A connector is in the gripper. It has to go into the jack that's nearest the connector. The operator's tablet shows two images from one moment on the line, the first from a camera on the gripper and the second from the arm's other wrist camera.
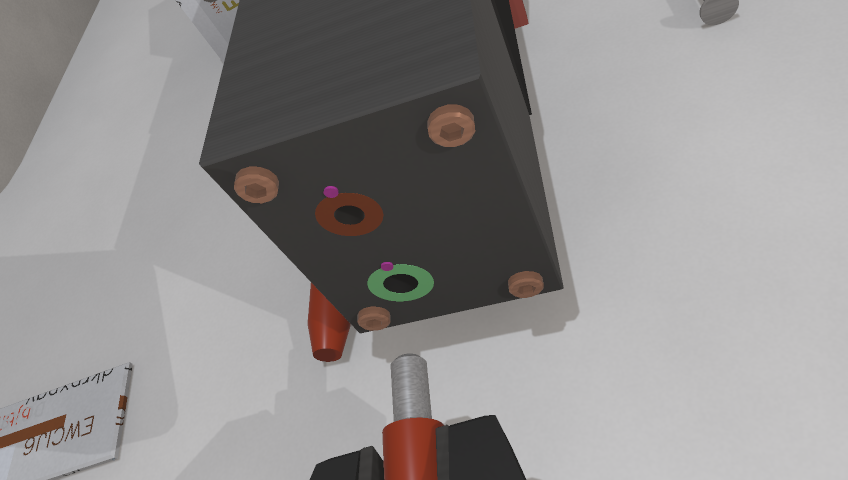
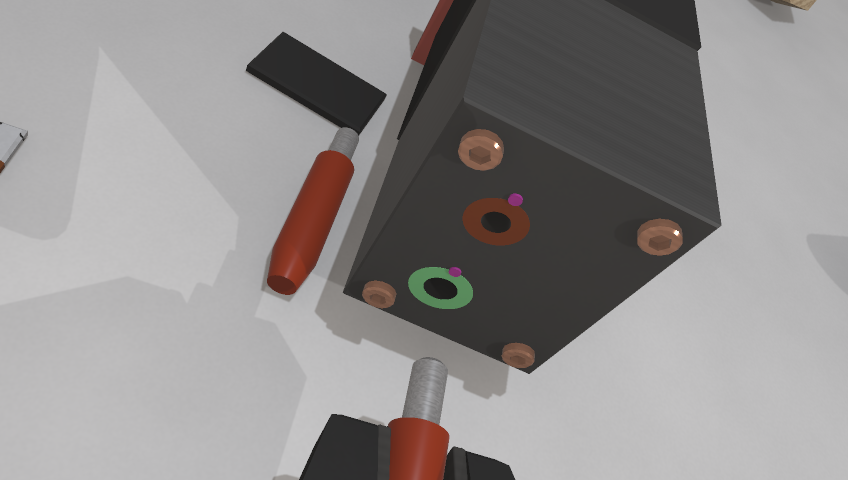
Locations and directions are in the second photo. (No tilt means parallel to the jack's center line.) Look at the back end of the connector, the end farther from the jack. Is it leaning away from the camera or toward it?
Away
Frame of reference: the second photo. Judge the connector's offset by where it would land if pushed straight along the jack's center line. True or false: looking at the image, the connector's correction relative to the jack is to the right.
False
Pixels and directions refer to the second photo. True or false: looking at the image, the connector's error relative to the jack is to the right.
True
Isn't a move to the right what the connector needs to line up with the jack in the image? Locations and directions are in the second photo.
No
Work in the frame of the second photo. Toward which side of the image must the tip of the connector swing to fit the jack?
Right
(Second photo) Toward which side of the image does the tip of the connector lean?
Left
